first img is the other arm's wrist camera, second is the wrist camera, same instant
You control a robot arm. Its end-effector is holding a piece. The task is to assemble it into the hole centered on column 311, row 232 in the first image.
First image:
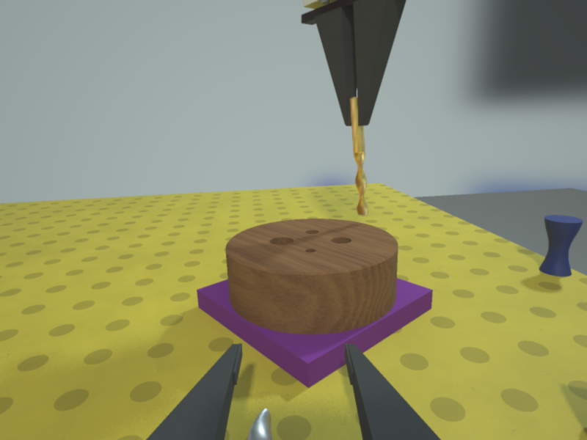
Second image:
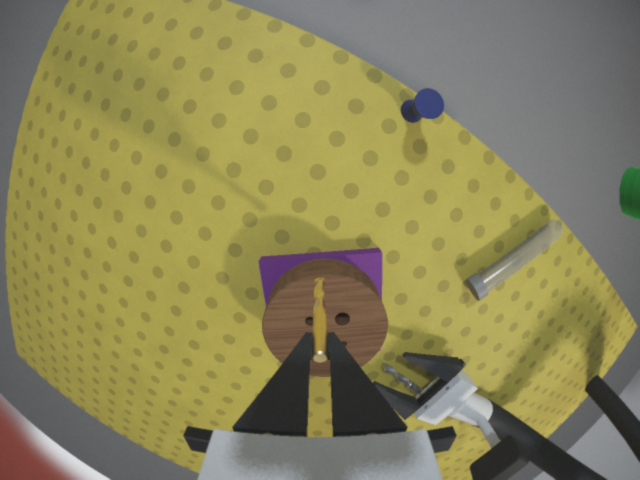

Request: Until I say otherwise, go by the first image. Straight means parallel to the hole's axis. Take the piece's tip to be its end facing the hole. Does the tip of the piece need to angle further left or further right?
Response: Further left
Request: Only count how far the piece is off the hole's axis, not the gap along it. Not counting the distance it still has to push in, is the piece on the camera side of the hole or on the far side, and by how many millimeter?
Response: On the far side, 22.5 mm.
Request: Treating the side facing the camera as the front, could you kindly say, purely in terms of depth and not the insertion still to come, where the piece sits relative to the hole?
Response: Behind it
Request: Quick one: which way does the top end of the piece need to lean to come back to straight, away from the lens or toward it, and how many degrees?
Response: Away from the lens, 4°
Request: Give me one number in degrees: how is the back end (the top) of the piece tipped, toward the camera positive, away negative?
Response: +4°
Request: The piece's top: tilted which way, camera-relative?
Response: Toward the camera.
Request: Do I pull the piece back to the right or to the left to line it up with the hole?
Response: left
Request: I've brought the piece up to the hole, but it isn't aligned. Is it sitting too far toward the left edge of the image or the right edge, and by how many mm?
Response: The right edge, 35.3 mm
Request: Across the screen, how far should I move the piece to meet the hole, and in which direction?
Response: 35.3 mm to the left
